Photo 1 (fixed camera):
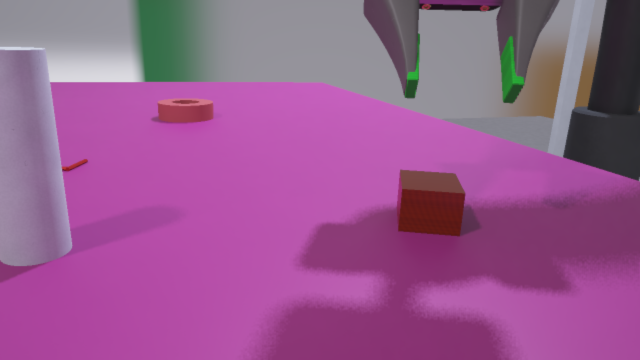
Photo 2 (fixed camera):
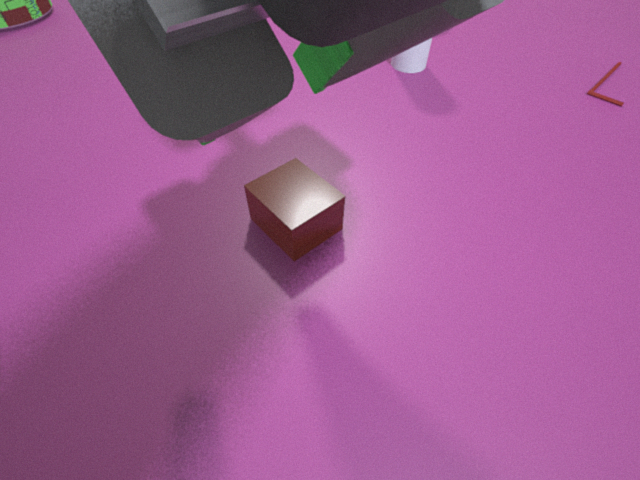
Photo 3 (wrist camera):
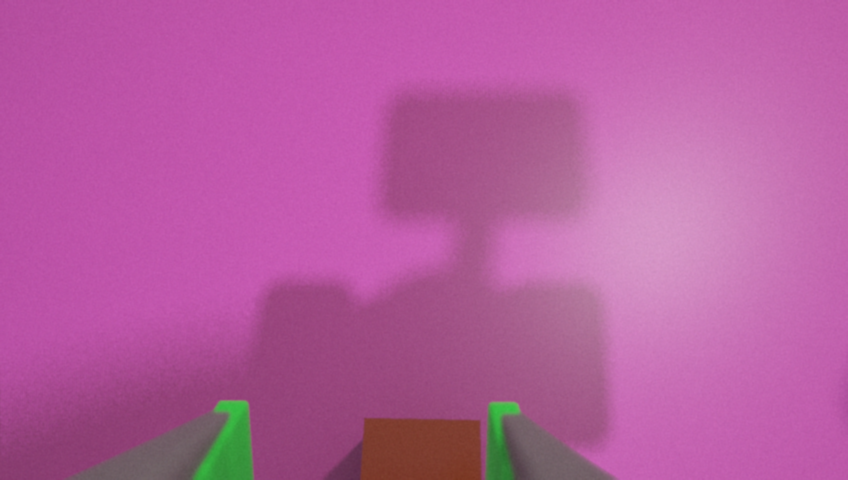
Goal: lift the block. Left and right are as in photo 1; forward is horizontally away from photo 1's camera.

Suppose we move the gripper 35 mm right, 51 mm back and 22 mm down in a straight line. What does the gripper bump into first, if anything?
Nothing
